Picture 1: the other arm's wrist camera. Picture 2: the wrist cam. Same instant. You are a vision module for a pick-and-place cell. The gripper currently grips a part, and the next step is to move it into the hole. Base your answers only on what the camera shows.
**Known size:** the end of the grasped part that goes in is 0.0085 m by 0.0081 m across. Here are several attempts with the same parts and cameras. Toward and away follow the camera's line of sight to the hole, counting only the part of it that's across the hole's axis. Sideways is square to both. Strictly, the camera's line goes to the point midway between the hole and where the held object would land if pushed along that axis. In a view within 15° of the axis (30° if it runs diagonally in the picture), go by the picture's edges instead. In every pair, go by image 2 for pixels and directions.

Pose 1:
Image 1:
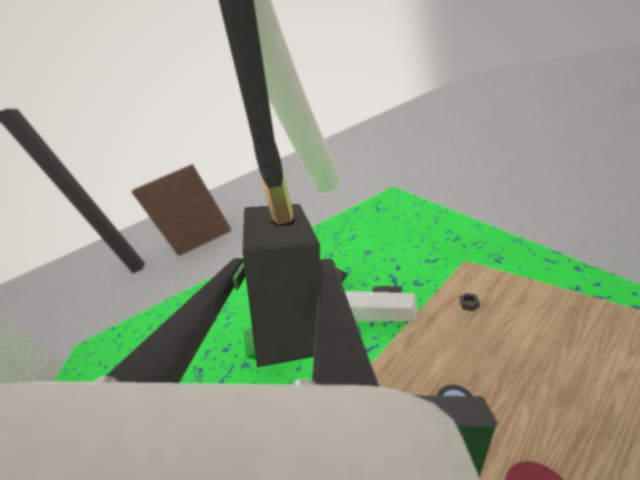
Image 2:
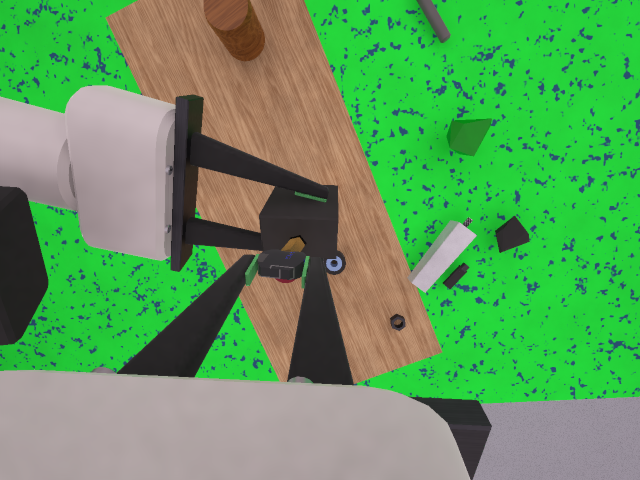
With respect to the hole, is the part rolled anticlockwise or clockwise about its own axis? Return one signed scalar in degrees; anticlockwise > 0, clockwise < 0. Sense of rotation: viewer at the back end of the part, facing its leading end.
0
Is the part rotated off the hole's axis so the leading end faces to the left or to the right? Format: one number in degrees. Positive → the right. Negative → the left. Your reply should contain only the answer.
10
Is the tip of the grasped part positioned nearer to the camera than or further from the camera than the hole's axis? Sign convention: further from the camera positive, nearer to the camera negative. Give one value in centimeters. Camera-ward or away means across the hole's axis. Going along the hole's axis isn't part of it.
0.00
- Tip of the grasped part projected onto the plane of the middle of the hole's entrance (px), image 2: [297, 243]

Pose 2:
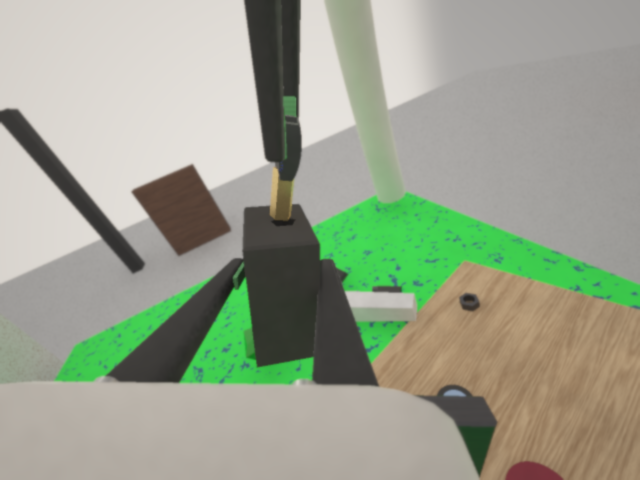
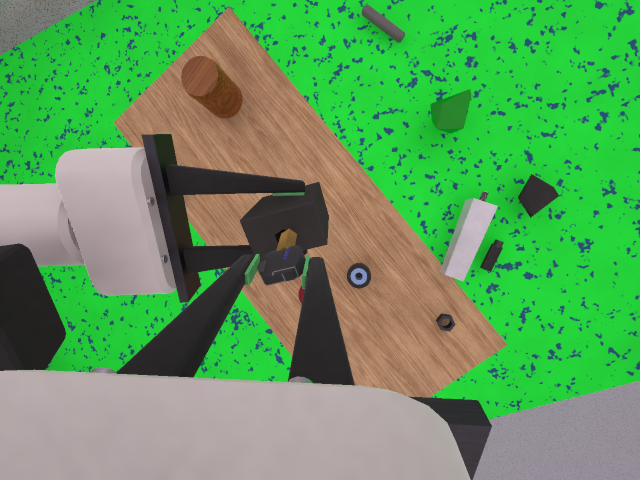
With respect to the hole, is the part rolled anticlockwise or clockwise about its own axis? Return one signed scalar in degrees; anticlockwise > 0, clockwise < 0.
0
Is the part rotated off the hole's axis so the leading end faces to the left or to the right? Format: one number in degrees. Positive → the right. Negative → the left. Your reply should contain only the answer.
-4
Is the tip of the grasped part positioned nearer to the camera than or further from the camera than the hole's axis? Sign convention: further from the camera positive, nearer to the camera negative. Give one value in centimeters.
-0.29
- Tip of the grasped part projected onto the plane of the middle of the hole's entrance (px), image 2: [289, 235]

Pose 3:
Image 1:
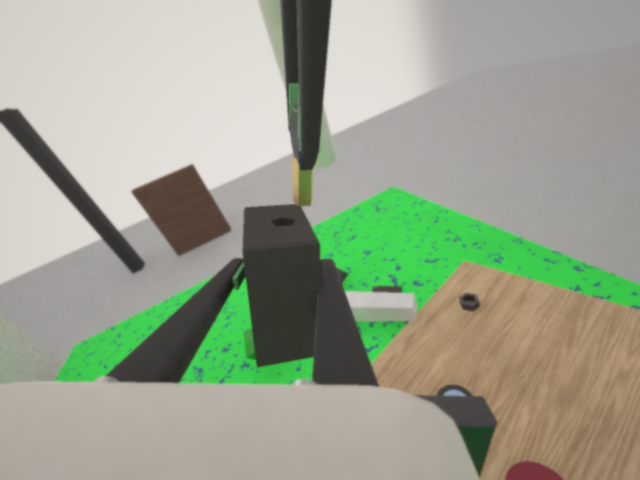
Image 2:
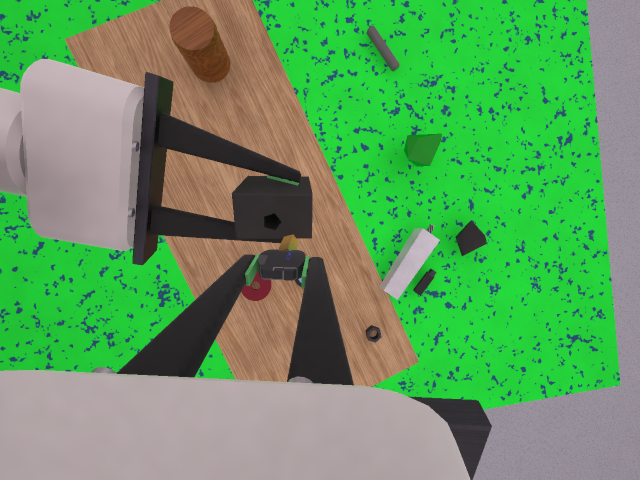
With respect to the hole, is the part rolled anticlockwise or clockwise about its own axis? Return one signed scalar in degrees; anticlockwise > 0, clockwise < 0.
0
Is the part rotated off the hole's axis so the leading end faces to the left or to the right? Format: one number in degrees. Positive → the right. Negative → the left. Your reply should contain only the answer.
7
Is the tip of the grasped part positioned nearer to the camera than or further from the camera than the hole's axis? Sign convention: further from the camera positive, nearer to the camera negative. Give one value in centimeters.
0.80
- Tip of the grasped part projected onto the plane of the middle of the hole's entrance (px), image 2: [290, 238]

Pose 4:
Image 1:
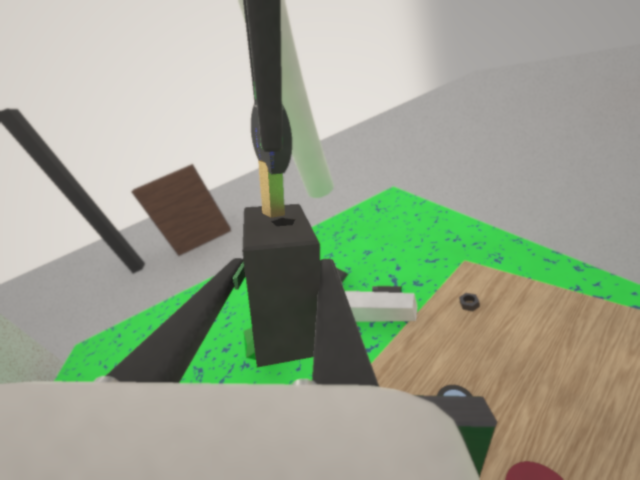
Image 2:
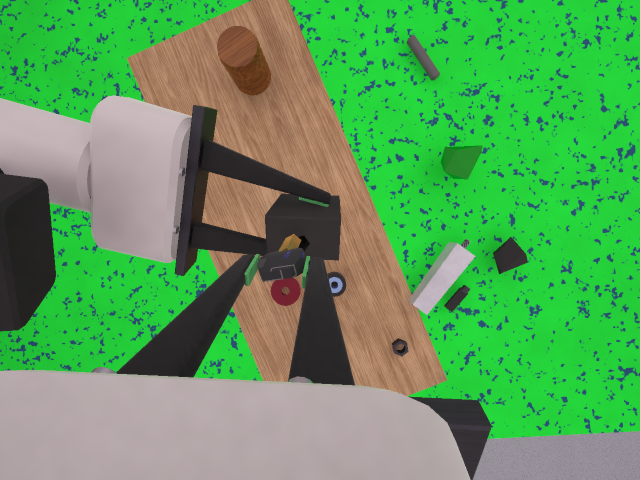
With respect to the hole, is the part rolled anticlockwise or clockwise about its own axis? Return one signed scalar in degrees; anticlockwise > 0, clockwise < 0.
13
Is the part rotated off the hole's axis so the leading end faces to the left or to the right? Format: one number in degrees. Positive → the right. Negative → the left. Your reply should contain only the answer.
3
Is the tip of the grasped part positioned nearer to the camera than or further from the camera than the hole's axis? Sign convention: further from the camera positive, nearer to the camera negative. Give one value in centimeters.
-0.23
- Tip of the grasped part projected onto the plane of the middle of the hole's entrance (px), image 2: [294, 237]

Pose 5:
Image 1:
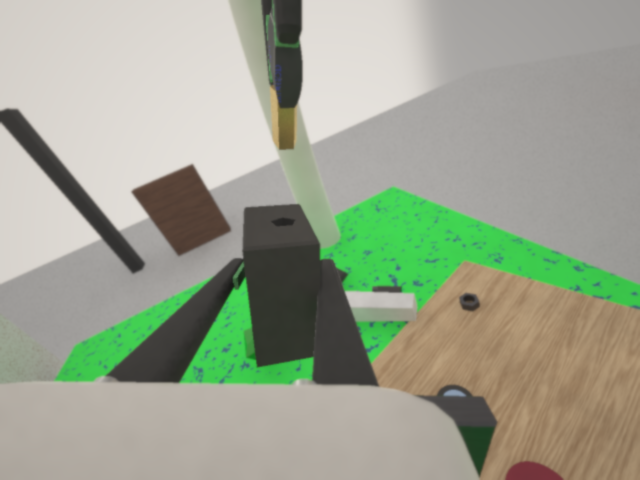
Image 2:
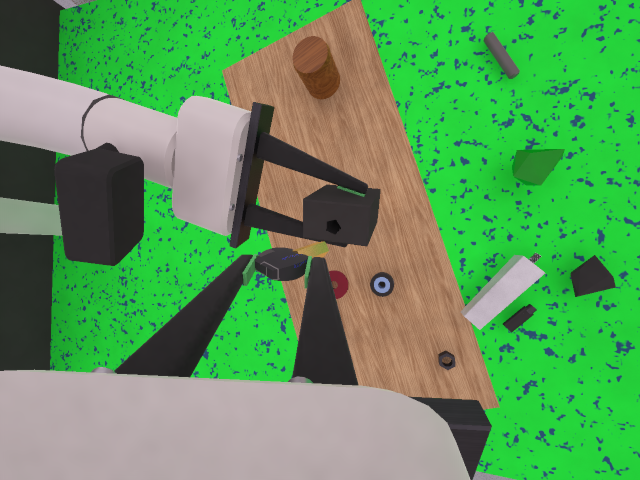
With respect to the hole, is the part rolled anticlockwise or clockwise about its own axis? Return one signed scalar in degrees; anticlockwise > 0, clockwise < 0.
0
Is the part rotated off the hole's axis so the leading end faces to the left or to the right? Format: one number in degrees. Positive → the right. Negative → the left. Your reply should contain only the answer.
26
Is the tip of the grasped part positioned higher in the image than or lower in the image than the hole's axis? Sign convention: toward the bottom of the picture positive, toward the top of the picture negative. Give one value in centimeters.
0.23
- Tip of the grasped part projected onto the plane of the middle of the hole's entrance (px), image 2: [336, 230]

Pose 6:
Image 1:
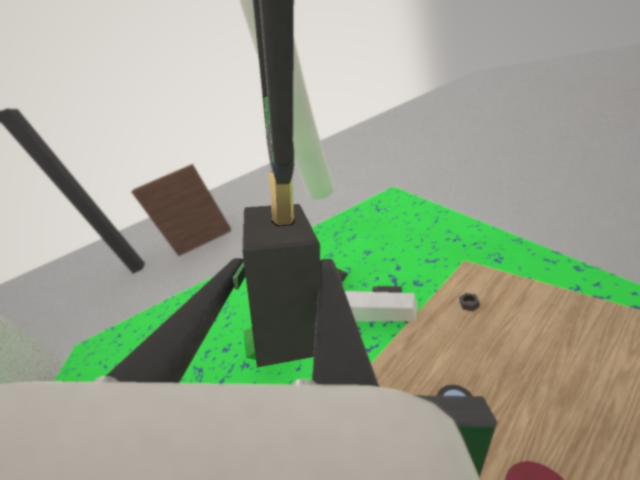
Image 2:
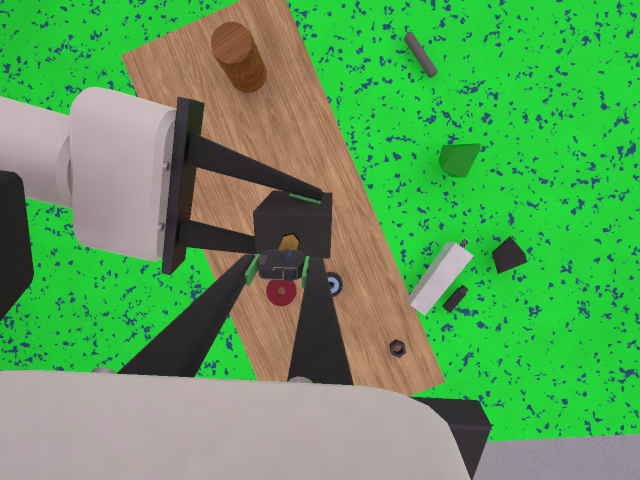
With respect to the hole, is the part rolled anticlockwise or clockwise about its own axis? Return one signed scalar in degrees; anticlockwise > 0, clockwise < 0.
0
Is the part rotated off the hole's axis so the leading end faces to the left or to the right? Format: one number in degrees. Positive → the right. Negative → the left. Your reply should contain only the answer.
0
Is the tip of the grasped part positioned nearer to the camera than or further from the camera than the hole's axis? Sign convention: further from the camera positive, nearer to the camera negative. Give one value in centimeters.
0.00
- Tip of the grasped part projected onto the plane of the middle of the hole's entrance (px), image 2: [290, 241]
